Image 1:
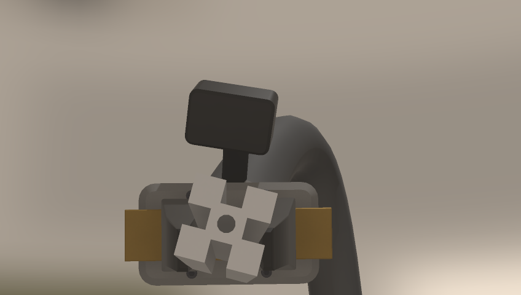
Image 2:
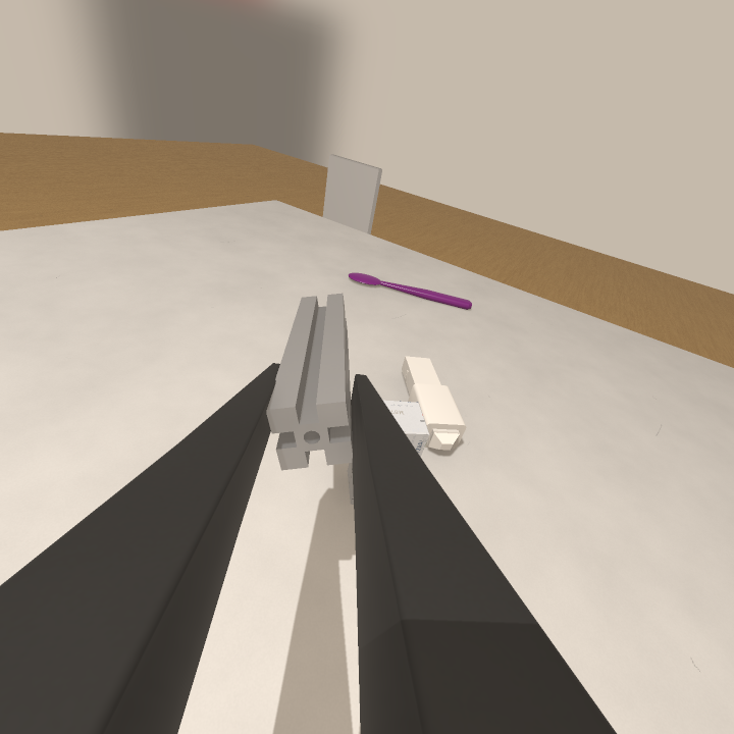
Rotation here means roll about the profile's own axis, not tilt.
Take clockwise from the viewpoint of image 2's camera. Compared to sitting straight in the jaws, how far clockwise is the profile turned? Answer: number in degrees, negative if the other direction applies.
-15.0

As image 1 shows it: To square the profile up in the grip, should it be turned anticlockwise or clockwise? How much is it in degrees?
15.0 deg anticlockwise

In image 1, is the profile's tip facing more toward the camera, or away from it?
Toward

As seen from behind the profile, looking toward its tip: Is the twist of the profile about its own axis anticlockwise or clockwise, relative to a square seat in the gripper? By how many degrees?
15.0 deg anticlockwise
